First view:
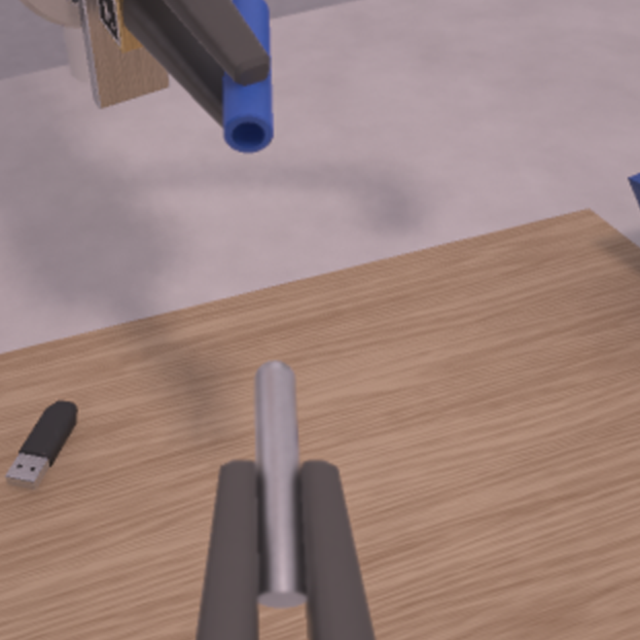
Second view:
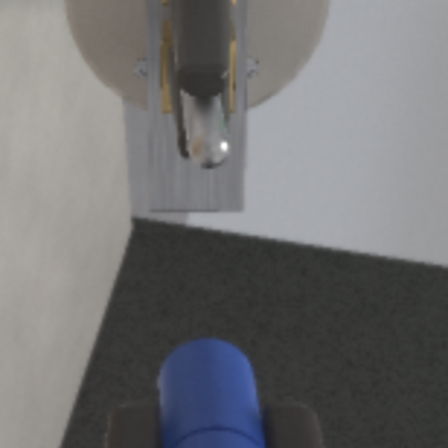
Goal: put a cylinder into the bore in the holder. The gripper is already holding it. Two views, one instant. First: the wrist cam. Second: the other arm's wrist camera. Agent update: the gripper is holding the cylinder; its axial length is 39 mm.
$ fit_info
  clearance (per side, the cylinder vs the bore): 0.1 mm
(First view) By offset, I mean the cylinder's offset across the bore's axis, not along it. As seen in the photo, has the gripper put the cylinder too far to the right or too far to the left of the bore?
It has put it too far to the right.
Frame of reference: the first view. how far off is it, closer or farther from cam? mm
closer, 3.7 mm
